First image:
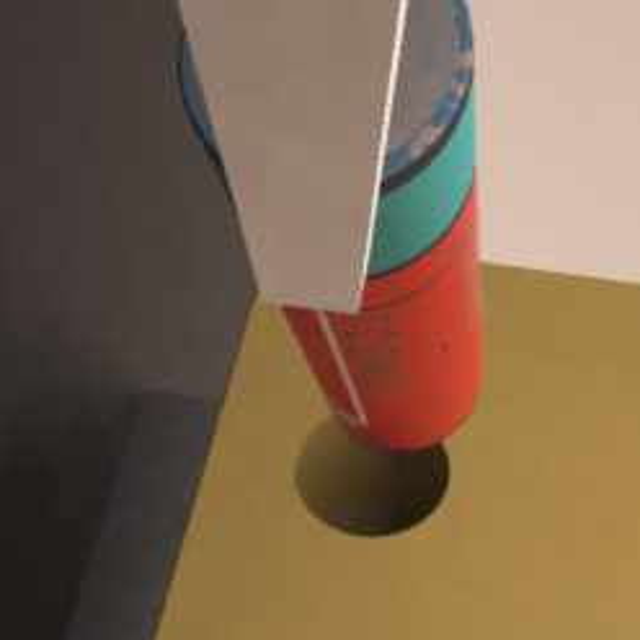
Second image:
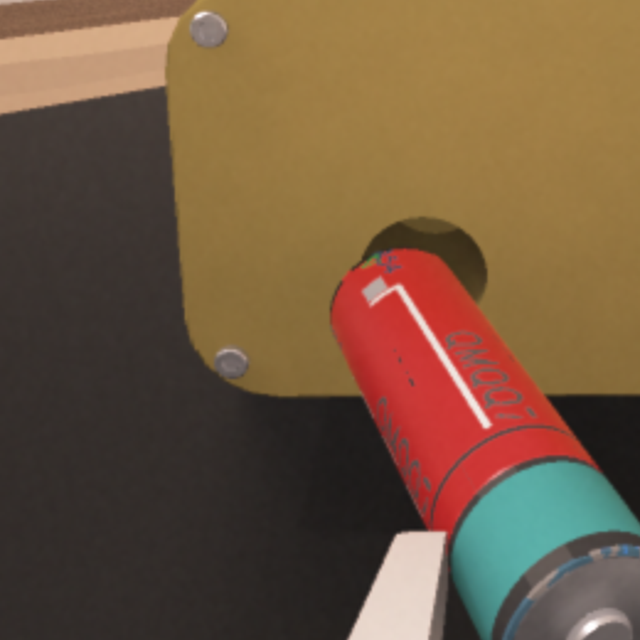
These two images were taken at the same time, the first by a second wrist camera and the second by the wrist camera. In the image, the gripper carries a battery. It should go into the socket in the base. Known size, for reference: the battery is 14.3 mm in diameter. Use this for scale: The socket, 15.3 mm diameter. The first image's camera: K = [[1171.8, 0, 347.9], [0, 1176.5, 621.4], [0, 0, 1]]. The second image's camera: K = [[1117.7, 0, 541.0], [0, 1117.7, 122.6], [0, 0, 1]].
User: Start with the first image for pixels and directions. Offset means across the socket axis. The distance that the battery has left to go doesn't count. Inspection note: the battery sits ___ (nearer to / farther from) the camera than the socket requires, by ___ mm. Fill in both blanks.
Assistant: Farther from, 2.2 mm

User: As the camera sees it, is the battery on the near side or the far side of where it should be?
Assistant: the far side

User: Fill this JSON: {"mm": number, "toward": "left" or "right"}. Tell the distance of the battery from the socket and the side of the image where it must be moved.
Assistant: {"mm": 2.6, "toward": "left"}

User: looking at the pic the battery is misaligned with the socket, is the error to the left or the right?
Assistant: to the right

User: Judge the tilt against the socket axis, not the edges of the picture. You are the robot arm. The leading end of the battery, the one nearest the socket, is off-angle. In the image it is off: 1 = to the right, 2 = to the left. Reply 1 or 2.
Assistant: 1

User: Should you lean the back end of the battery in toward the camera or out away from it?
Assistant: away

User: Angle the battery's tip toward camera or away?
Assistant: toward

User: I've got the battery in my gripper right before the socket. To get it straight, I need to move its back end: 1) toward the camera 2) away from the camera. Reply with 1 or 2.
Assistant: 2
